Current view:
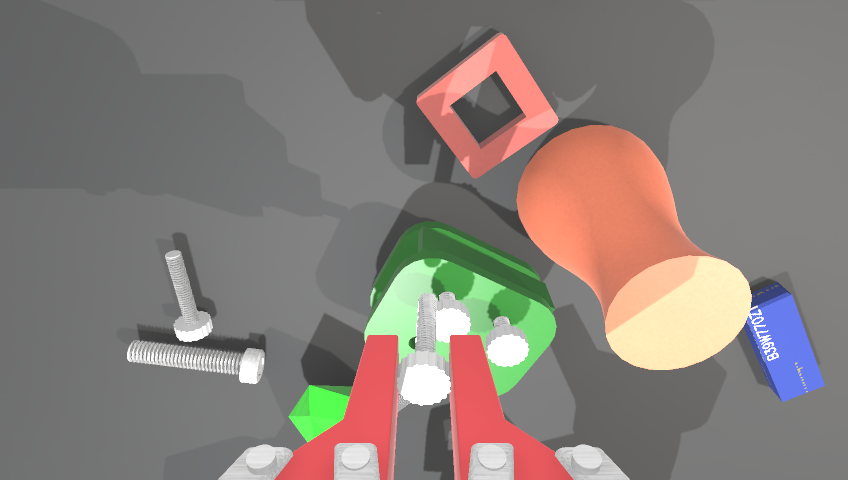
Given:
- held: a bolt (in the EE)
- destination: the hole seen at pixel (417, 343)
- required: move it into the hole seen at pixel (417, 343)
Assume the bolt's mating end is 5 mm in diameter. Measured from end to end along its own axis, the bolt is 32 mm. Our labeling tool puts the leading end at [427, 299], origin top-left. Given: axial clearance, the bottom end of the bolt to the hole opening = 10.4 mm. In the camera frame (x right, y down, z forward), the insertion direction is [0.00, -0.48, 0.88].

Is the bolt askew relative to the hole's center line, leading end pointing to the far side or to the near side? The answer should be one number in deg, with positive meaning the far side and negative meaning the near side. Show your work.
Leading end at [427, 299]
30 mm back along its center line: [423, 380]
If it were straight, that would be at [428, 380]
The difference has a component of 0.2 px to the near side
At about 3.41 px/mm, that's 0.2 / 3.41 = 0.1 mm
Its rear end leans asin(0.1 / 30) = 0° that way
Final answer: 0
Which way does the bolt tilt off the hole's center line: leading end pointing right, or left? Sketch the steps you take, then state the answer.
Leading end at [427, 299]
30 mm back along its center line: [423, 380]
If it were straight, that would be at [428, 380]
The difference has a component of 4.5 px left
At about 4.6 px/mm, that's 4.5 / 4.6 = 1.0 mm
Its rear end leans asin(1.0 / 30) = 2° that way, so its leading end points right
Final answer: Right
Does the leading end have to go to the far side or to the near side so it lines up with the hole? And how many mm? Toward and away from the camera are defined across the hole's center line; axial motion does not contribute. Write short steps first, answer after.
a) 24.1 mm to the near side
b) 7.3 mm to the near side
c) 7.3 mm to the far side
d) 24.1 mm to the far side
Leading end at [427, 299], hole at [417, 343]
Gap along the axis ≈ 10.4 mm
Pushed straight in, it lands at [427, 278]
Its miss has a component of 64.5 px to the near side
Scale that way ≈ 2.68 px/mm
Offset = 64.5 / 2.68 = 24.1 mm
Final answer: d
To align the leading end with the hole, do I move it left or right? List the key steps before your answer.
Leading end at [427, 299], hole at [417, 343]
Gap along the axis ≈ 10.4 mm
Pushed straight in, it lands at [427, 278]
Its miss has a component of 9.8 px right
Scale that way ≈ 3.32 px/mm
Offset = 9.8 / 3.32 = 3.0 mm
Final answer: Left
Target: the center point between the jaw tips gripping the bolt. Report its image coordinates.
[424, 359]
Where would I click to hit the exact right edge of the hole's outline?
[425, 343]
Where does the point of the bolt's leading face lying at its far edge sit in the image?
[427, 306]
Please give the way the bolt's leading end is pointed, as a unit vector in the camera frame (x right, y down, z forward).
[0.03, -0.48, 0.88]
